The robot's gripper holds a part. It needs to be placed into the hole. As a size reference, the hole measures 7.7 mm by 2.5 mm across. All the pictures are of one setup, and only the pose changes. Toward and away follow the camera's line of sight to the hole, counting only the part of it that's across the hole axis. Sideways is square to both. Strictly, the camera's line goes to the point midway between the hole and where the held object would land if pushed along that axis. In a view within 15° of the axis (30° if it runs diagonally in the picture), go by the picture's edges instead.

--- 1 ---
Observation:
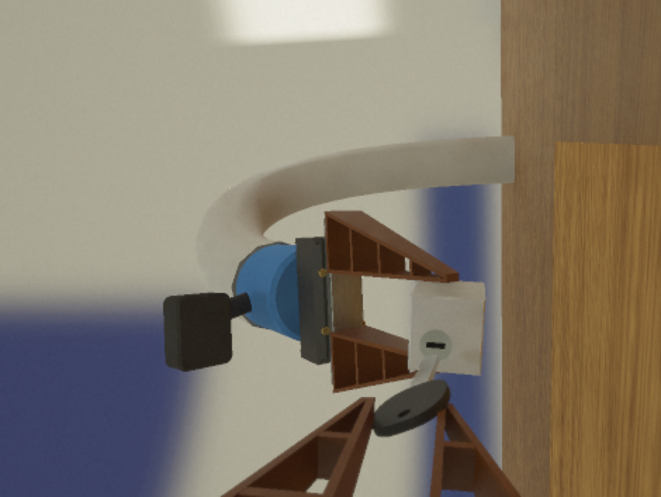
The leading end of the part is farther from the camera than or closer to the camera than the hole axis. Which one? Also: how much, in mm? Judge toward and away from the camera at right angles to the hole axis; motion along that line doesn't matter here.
1.0 mm closer
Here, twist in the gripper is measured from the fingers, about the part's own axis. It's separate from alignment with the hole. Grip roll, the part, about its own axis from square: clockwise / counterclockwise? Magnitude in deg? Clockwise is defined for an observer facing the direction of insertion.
27 degrees counterclockwise
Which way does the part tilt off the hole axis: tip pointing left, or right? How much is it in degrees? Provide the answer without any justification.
3 degrees right
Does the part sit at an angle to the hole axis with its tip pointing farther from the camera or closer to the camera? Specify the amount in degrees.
1 degree farther

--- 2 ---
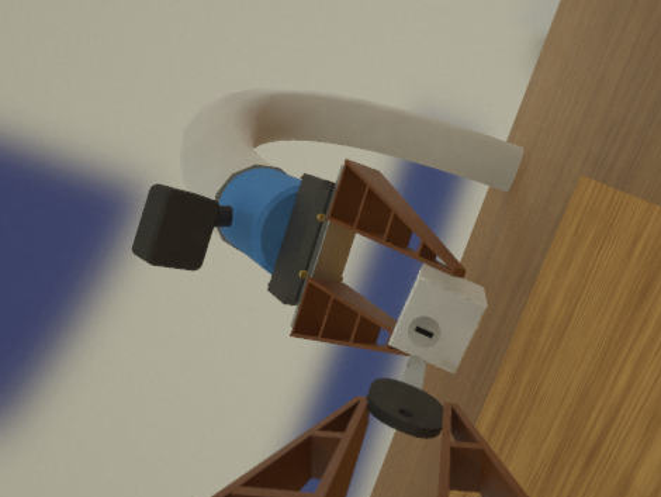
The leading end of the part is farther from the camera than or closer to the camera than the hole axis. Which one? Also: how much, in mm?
4.7 mm farther
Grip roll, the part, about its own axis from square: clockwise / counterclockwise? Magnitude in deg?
20 degrees clockwise
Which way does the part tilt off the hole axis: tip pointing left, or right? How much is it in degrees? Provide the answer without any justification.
0 degrees
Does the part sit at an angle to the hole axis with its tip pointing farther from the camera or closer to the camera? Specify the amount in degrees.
3 degrees farther

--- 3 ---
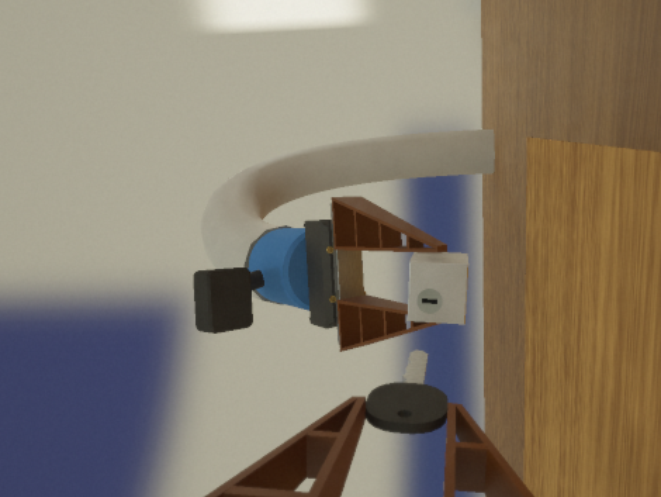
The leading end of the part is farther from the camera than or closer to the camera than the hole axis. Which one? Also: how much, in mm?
0.0 mm
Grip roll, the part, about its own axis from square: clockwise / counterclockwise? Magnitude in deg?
0 degrees
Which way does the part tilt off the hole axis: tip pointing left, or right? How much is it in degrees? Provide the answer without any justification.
0 degrees
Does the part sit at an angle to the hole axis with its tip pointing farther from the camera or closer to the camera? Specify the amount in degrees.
0 degrees

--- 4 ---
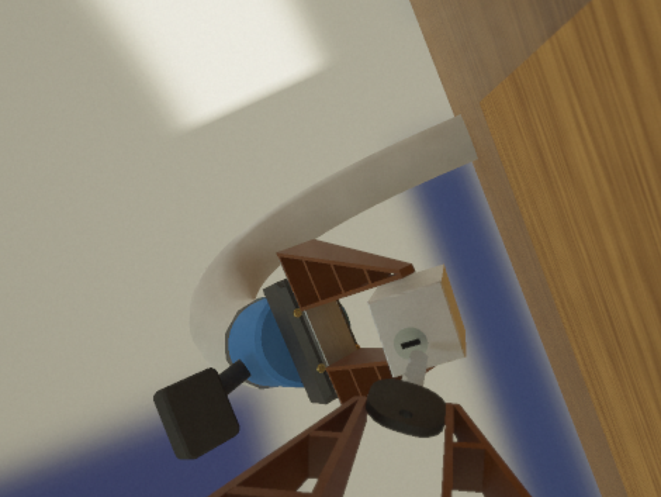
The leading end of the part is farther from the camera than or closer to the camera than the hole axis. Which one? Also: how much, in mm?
0.2 mm farther
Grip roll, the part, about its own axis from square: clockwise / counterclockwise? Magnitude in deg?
13 degrees clockwise
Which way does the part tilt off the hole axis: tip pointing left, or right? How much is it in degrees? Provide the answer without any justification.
0 degrees
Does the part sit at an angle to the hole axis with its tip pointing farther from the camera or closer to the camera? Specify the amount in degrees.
0 degrees

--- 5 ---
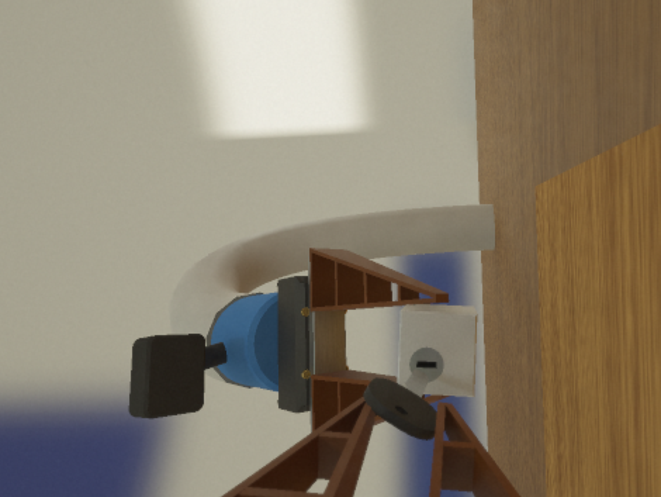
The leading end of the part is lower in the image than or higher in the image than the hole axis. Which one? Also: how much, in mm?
2.2 mm lower
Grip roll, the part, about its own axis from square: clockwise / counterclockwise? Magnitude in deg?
27 degrees clockwise
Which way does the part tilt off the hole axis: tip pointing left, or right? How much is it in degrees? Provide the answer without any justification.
3 degrees right
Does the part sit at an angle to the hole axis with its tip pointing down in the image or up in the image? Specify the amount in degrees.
0 degrees

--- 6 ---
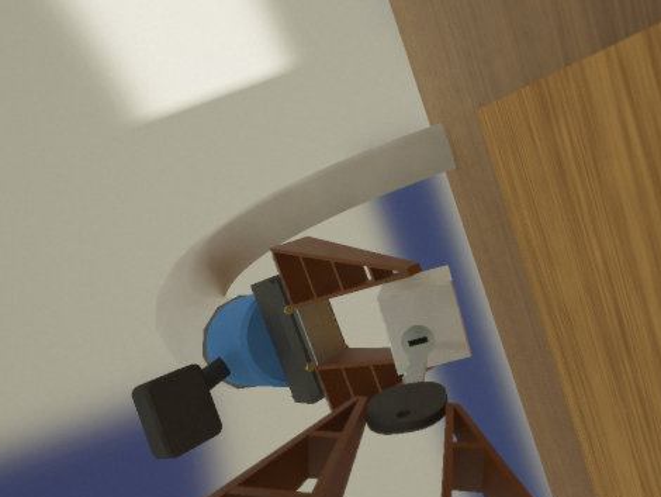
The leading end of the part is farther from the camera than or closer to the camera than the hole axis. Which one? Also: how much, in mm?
1.3 mm farther
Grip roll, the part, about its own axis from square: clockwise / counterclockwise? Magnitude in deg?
13 degrees counterclockwise
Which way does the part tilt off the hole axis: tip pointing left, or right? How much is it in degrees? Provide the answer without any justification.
4 degrees right
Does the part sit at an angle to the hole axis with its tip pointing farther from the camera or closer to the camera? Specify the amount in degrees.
1 degree closer

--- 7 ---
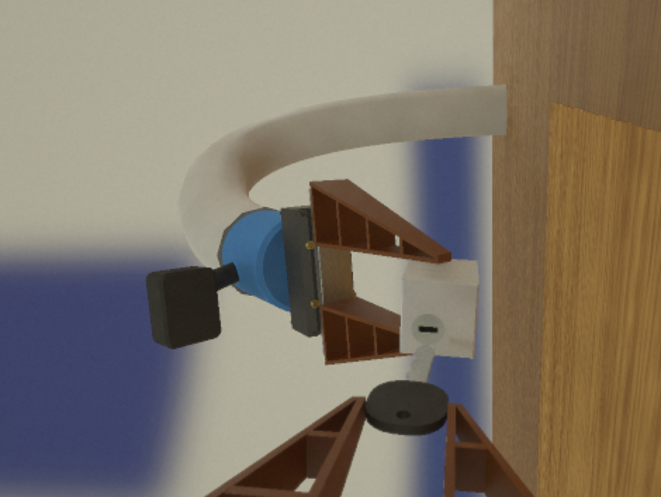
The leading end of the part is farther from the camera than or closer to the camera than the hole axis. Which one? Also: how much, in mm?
1.2 mm farther
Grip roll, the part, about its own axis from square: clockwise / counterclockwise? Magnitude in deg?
0 degrees
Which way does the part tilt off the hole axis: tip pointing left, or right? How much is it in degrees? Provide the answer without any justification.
3 degrees right
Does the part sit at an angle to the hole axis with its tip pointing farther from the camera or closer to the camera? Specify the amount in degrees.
2 degrees farther

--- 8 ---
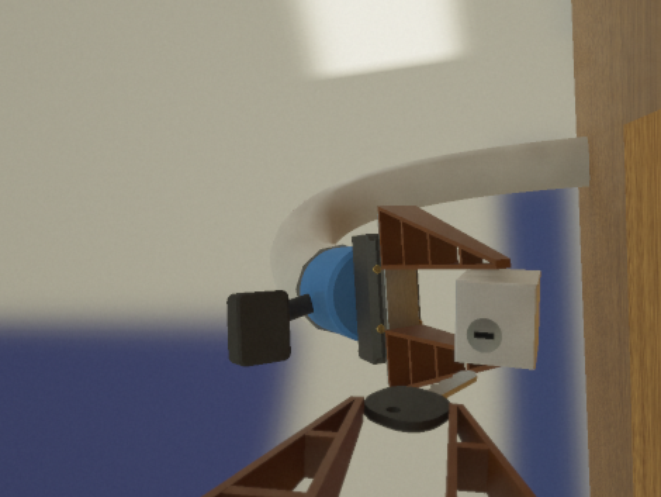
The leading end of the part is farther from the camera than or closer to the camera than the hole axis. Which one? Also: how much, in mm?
12.0 mm farther
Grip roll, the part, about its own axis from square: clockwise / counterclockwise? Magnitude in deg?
2 degrees clockwise
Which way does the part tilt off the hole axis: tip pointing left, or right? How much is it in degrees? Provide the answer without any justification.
18 degrees right
